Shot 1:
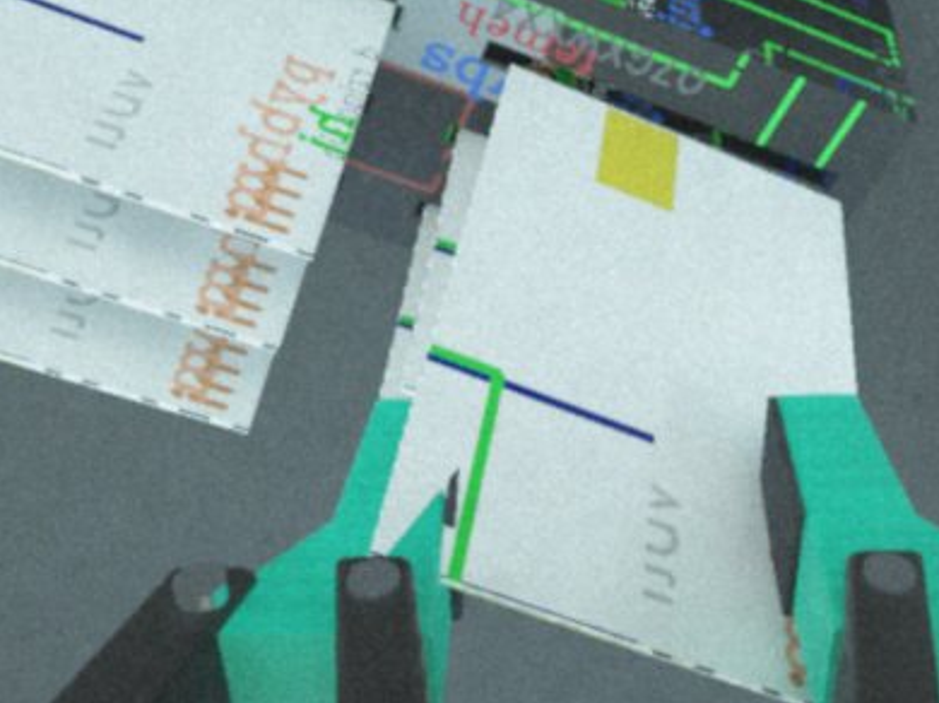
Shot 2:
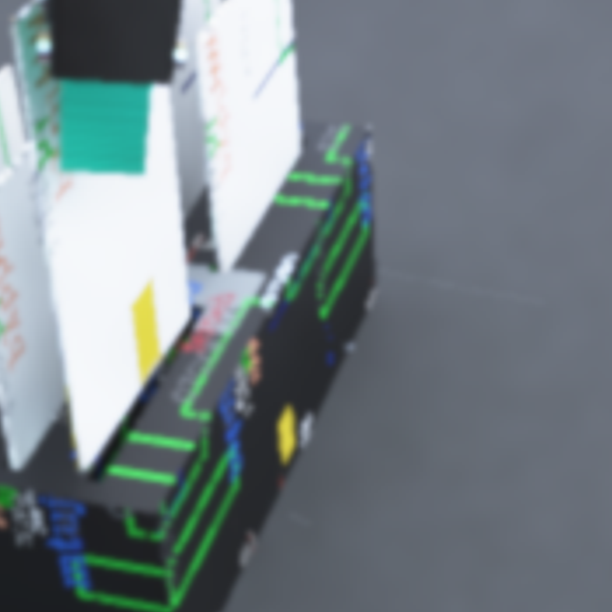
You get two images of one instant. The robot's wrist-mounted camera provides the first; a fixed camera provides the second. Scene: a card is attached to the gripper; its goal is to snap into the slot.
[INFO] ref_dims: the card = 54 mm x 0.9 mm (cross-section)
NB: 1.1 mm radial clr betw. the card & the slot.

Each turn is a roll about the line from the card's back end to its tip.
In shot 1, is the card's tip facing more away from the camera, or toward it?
away

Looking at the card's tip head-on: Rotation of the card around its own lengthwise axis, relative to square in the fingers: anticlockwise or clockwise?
anticlockwise

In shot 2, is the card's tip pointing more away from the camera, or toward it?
away
